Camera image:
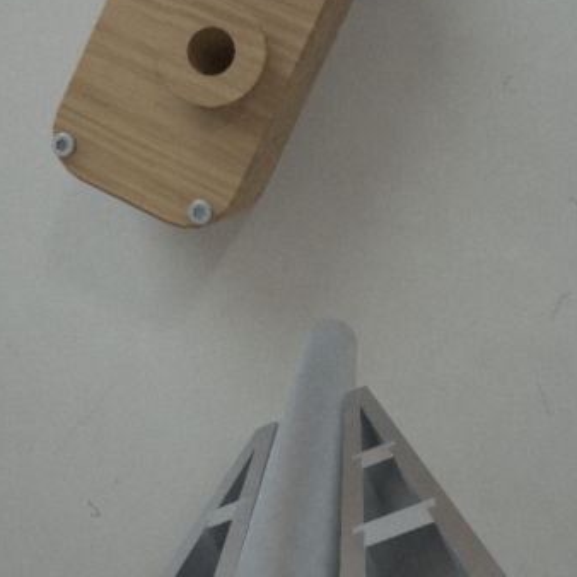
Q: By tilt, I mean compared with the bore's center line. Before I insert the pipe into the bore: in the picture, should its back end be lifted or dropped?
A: Lifted
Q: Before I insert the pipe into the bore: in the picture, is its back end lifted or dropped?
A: Dropped
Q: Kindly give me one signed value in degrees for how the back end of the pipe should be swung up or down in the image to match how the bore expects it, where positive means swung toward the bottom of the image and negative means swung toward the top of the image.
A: -3°
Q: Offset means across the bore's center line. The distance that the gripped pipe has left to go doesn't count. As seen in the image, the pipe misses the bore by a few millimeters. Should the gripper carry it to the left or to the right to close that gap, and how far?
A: To the left, 23.5 mm
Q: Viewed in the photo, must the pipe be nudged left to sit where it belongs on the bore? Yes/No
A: Yes
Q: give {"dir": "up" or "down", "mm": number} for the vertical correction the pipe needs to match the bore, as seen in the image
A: {"dir": "up", "mm": 51.8}
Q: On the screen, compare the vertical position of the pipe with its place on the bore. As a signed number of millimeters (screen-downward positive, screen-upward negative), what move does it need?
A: -51.8 mm
